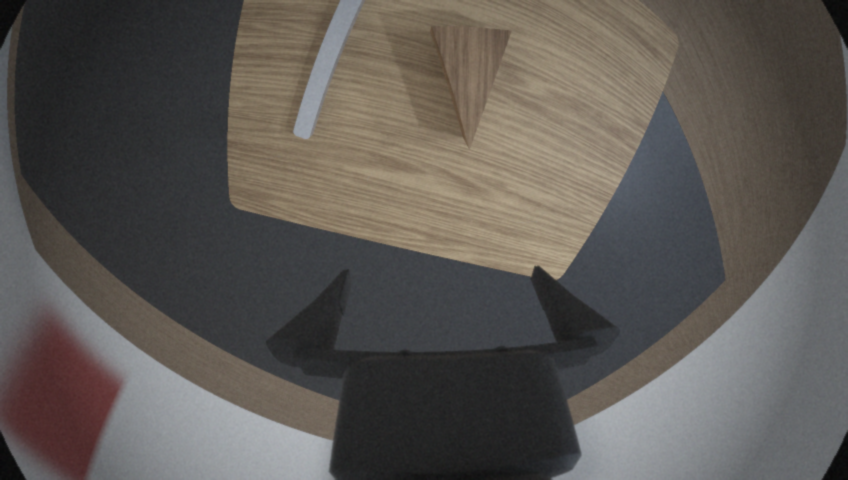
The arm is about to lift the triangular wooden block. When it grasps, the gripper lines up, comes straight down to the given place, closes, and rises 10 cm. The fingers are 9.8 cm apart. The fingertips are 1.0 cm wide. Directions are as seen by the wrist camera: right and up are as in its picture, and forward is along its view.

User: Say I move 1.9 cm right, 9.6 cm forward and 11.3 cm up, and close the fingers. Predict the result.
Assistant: It's held firmly, and lifts cleanly.
